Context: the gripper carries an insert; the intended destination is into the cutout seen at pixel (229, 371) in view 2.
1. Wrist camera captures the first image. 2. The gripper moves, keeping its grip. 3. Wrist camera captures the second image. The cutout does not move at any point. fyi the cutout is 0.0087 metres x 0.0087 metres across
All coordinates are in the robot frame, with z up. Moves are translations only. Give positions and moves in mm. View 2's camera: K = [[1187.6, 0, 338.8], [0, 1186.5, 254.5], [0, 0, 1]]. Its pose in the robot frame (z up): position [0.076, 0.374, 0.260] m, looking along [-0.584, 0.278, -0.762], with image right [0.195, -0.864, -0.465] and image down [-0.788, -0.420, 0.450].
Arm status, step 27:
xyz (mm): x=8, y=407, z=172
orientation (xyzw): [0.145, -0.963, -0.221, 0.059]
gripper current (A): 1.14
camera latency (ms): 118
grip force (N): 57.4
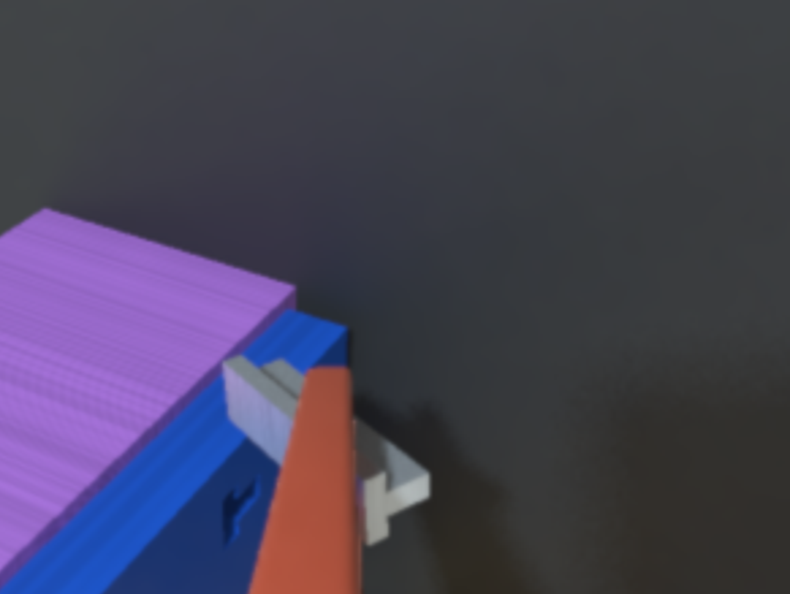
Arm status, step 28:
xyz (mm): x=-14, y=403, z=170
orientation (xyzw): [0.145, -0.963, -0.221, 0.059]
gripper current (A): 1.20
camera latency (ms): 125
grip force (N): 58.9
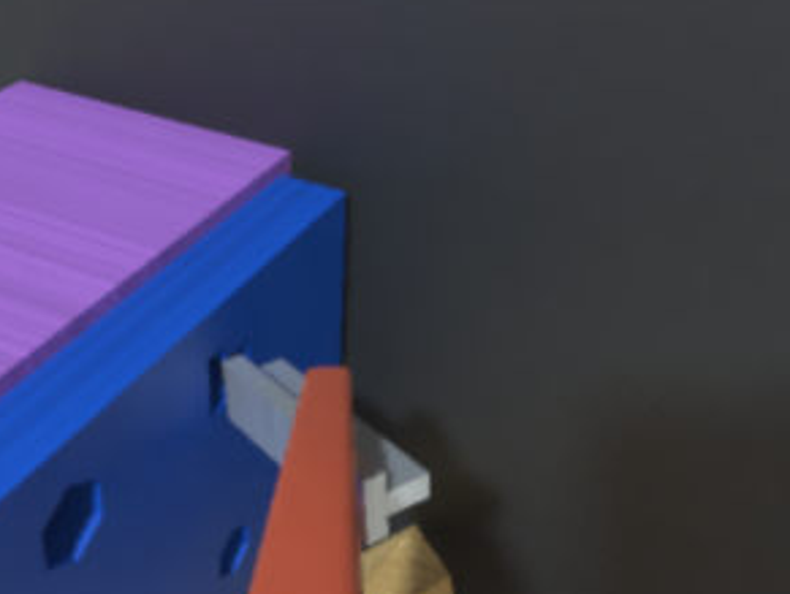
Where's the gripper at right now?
x=-14, y=403, z=170
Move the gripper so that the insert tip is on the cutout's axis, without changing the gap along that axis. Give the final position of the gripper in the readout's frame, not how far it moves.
x=-14, y=403, z=170
